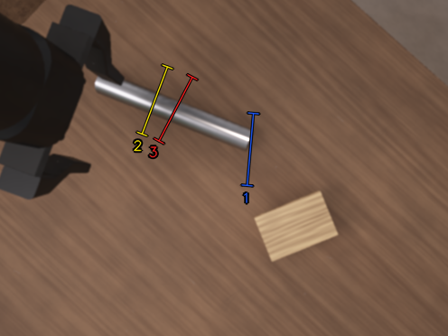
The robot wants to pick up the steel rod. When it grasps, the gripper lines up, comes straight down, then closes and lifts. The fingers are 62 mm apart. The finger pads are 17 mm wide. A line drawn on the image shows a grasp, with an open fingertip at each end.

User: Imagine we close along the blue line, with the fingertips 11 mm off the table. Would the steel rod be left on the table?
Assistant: Yes
